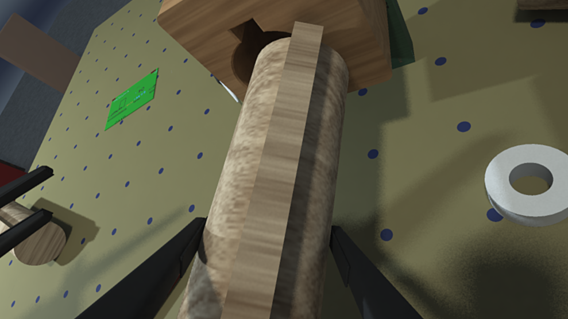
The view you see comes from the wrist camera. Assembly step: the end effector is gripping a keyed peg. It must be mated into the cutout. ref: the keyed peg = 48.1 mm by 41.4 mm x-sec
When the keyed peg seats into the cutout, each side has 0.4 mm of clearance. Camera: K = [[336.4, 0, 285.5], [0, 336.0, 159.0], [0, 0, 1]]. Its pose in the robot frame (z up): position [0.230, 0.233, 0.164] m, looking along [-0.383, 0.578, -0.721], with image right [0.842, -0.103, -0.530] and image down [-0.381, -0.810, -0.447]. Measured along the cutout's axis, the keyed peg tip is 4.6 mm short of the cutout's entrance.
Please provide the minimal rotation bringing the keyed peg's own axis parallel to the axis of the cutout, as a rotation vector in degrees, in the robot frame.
[4, -1, 4]
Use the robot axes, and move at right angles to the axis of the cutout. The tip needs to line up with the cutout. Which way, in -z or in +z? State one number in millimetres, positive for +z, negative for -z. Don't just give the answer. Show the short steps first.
Move right ≈ -10.3 mm, along [0.79, -0.18, -0.58]
Move away from the camera ≈ 3.1 mm, along [-0.57, 0.13, -0.81]
z: -10.3 × -0.58 + 3.1 × -0.81 = 3.5 mm
Answer: 3.5
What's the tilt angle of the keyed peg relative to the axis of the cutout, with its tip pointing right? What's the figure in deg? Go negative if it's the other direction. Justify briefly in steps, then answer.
Tip at [301, 75]
50 mm back along its center line: [280, 174]
If it were straight, that would be at [293, 176]
The difference has a component of 12.8 px left
At about 2.7 px/mm, that's 12.8 / 2.7 = 4.7 mm
Its tail end leans asin(4.7 / 50) = 5° that way, so its tip points right
Answer: 5
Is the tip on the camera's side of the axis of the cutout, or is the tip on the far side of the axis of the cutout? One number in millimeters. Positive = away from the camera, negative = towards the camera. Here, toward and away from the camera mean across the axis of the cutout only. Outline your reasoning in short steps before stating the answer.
Tip at [301, 75], cutout at [278, 70]
Gap along the axis ≈ 4.6 mm
Pushed straight in, it lands at [302, 67]
Its miss has a component of 5.0 px towards the camera
Scale that way ≈ 1.58 px/mm
Offset = 5.0 / 1.58 = 3.2 mm
Answer: -3.2
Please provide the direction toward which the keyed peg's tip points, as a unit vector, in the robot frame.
[0.29, 0.96, -0.06]
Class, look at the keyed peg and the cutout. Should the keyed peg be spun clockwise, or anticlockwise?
anticlockwise
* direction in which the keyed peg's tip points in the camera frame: [0.18, -0.86, 0.49]
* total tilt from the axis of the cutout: 5°
